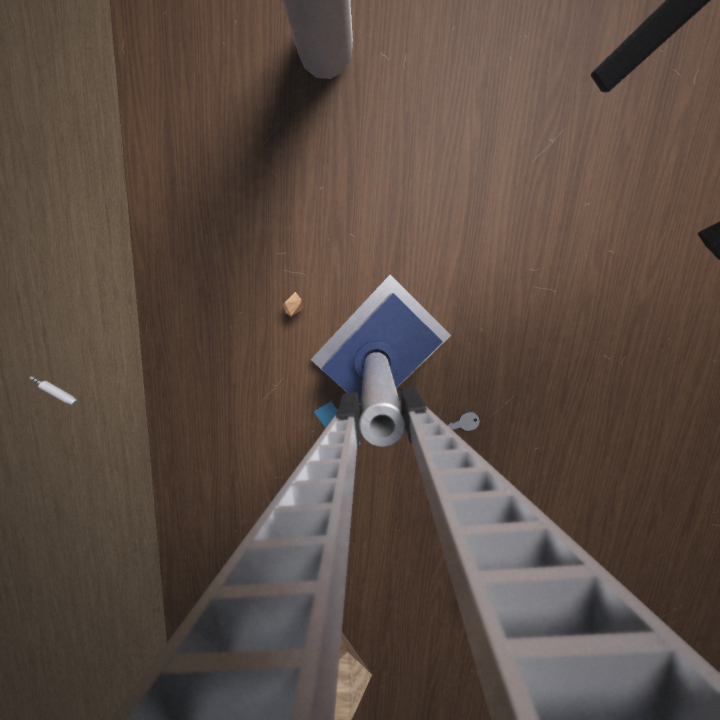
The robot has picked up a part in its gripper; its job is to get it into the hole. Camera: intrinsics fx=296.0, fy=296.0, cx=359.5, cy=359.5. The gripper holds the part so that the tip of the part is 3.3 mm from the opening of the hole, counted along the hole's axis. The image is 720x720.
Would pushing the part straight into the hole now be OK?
Yes. It's lined up and straight, so guide it straight in.
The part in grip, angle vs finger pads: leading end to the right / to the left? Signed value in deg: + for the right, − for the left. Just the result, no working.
0
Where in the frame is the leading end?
[376, 364]
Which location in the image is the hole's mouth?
[376, 363]
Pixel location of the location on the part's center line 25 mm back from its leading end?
[376, 371]
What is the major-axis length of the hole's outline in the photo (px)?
25 px
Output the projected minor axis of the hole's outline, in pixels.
24 px
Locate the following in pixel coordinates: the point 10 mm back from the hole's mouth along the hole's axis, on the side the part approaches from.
[376, 366]
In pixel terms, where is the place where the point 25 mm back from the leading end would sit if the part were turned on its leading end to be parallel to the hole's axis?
[376, 371]
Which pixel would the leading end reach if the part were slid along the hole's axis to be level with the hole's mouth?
[376, 363]
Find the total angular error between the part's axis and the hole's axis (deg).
0°
